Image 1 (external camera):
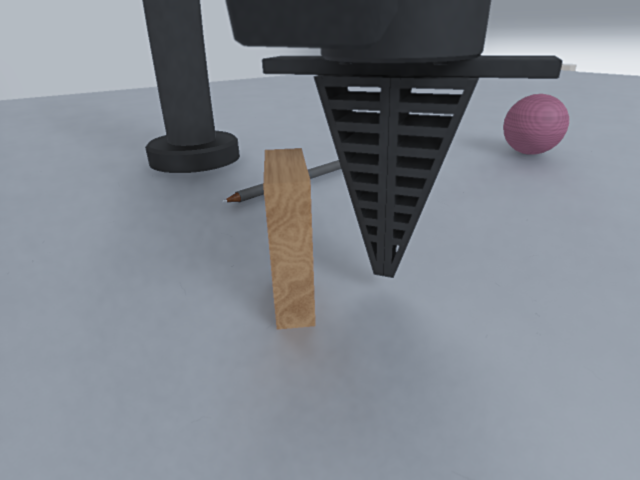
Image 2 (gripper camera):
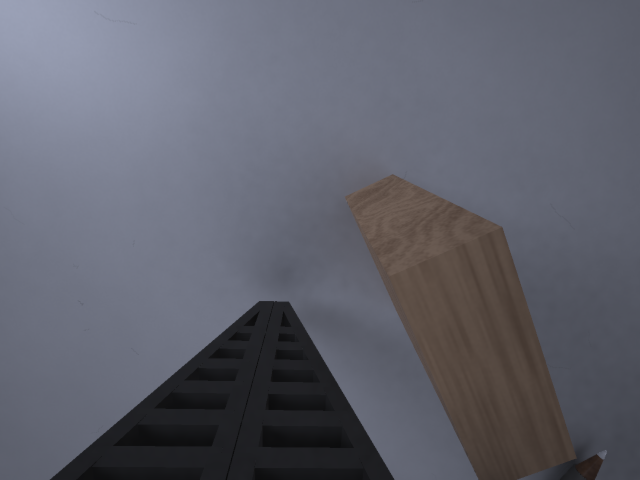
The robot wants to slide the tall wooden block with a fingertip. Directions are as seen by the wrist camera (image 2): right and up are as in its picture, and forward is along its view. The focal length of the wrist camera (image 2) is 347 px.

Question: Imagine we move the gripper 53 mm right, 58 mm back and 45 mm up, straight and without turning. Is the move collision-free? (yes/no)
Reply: no

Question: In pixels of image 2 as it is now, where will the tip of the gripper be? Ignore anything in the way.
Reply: (551, 114)
